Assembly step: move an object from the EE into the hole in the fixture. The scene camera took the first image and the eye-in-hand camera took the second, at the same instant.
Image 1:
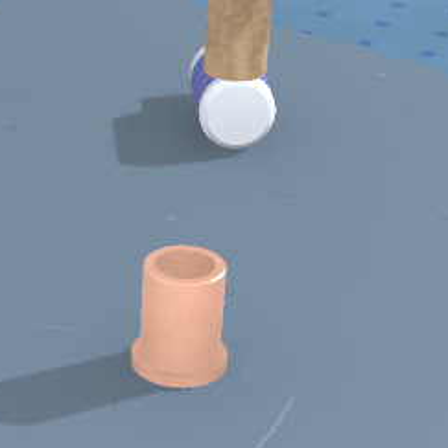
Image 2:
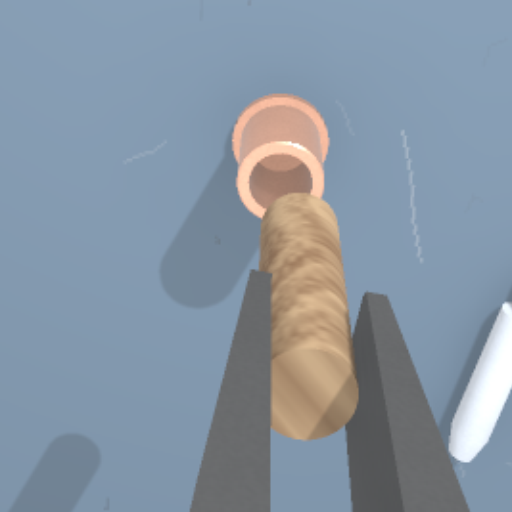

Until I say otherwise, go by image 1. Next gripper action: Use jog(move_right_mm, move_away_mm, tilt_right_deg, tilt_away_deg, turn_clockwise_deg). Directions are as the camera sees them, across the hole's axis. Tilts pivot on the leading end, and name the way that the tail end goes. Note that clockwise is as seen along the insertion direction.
jog(-8.0, -8.0, 0, 0, 0)
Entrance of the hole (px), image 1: [185, 264]
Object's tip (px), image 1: [234, 69]
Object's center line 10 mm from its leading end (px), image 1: [238, 24]
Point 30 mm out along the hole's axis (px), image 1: [192, 141]
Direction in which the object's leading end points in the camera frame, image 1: [-0.03, 0.80, 0.60]
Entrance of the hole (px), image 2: [280, 183]
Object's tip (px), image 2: [299, 228]
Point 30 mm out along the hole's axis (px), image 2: [281, 248]
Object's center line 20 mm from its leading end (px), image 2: [301, 286]
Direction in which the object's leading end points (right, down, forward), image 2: [0.00, -0.22, 0.97]
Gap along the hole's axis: 4.37 cm
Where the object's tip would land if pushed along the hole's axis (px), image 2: [295, 136]
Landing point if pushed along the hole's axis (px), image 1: [220, 249]
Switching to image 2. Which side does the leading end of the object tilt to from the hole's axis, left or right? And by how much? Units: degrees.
0°
